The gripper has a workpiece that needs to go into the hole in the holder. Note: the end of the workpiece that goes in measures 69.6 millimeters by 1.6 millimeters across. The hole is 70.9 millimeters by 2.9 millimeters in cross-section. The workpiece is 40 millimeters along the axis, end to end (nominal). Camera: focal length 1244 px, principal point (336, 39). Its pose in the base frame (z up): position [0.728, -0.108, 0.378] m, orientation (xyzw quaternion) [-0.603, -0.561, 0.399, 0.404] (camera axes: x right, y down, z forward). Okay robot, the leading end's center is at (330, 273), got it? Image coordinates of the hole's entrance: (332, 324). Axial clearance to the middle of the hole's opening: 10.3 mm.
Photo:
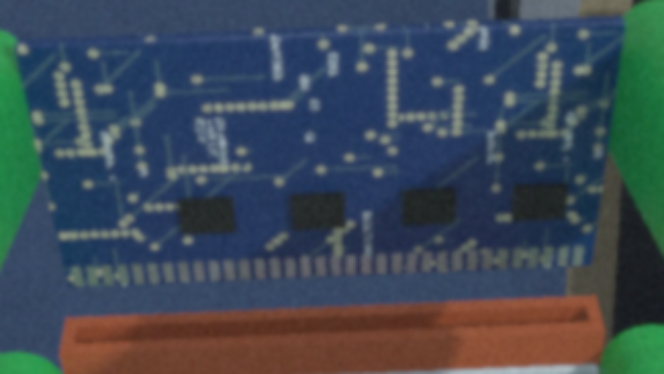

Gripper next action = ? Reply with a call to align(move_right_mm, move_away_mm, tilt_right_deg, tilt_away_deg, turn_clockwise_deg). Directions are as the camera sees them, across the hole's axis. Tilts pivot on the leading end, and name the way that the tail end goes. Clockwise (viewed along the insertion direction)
align(0.0, 0.0, 0, 0, 0)
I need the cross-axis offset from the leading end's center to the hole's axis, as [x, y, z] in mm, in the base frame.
[0.0, 0.0, 0.0]
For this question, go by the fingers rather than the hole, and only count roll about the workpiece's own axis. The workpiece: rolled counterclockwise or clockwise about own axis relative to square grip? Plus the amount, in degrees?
0°
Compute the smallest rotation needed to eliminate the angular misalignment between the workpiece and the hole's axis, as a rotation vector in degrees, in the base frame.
[0, 0, 0]
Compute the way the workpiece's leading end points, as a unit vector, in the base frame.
[-0.27, 0.01, -0.96]
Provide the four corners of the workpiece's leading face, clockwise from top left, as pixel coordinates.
(79, 279), (579, 258), (581, 267), (78, 288)
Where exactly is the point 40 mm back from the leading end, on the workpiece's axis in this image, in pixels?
(320, 30)
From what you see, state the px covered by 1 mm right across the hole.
7.2
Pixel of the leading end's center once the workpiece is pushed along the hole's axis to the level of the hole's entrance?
(332, 324)
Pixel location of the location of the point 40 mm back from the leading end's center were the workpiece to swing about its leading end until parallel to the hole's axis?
(320, 30)
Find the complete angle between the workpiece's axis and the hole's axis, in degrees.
0°
